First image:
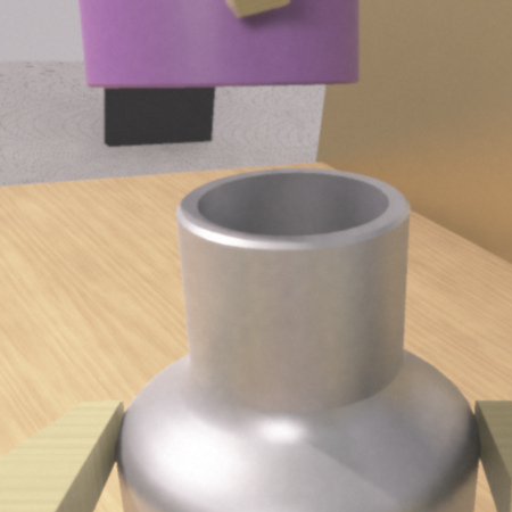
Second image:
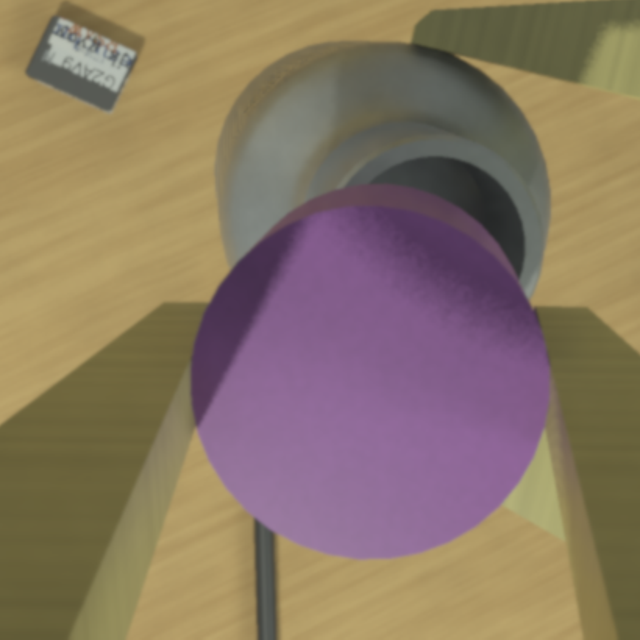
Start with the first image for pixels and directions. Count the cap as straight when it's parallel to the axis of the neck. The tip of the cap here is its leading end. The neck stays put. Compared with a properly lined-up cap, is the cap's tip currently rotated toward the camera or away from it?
The tip is rotated 11° toward the camera.
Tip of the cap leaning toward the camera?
Yes
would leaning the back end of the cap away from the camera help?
no
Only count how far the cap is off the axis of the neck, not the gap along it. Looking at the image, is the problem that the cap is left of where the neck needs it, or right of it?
It's left of it.
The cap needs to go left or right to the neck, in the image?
Right
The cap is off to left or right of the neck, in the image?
Left
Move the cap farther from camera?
No
